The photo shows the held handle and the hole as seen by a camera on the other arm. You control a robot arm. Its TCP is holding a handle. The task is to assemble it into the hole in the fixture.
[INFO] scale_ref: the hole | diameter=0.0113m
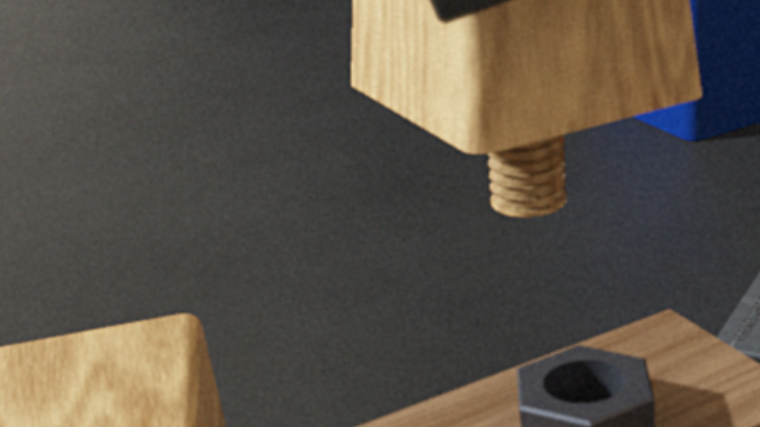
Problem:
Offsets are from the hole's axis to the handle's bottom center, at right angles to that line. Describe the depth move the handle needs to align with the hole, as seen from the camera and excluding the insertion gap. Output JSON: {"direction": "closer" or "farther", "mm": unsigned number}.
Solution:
{"direction": "closer", "mm": 3.6}

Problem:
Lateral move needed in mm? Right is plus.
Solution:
5.9 mm

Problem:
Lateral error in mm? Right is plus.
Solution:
-5.9 mm

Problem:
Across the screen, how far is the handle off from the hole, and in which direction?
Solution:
5.9 mm to the left
